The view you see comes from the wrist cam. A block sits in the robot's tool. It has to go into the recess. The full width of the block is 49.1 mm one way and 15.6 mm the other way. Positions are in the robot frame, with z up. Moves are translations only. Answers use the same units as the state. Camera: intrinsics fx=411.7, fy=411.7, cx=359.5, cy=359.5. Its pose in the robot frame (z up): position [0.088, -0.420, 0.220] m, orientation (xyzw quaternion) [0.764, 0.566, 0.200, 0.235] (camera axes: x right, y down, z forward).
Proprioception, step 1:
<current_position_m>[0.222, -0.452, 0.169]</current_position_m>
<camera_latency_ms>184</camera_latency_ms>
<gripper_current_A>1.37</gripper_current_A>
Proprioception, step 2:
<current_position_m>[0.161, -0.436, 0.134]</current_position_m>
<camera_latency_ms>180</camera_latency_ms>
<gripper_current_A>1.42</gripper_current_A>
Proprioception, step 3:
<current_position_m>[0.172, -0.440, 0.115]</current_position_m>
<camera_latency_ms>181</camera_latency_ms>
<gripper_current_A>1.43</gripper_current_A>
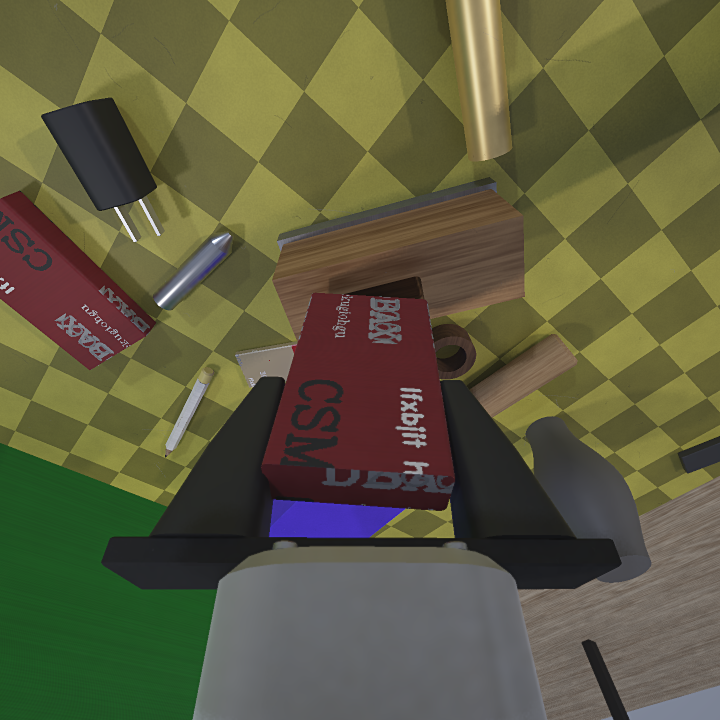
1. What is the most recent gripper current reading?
1.43 A

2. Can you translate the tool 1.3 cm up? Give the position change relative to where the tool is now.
[0.000, 0.000, 0.013]

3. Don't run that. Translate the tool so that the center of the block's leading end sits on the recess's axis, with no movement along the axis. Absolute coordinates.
[0.174, -0.440, 0.115]

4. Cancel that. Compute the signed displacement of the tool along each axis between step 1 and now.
[-0.050, 0.012, -0.054]
